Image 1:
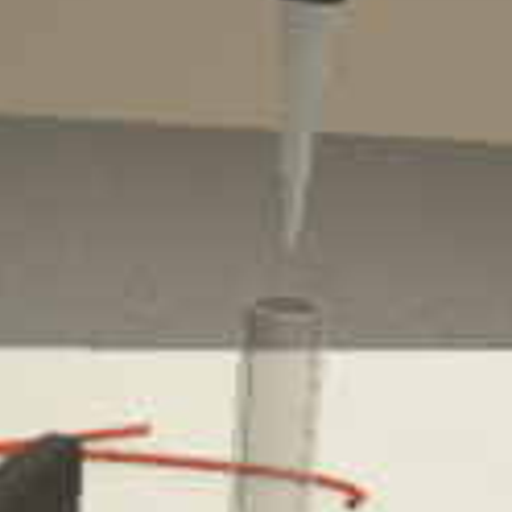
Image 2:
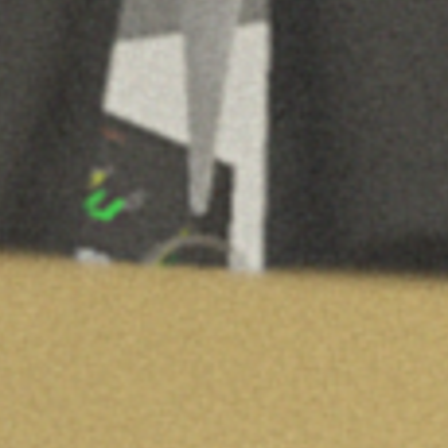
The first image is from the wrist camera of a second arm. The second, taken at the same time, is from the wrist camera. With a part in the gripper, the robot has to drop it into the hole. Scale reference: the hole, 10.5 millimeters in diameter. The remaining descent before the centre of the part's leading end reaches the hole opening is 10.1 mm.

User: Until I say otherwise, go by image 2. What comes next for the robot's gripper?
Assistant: It's lined up and straight, so slide it straight in.
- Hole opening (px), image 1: (285, 304)
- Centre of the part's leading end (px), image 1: (290, 245)
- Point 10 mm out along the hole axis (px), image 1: (290, 245)
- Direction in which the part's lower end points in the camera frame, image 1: [-0.11, 0.93, 0.35]
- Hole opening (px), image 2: (195, 273)
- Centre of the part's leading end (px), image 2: (198, 208)
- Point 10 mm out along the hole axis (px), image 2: (198, 209)
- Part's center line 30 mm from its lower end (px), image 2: (210, 2)
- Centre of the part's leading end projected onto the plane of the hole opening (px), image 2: (195, 273)
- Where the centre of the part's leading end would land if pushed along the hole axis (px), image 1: (285, 304)
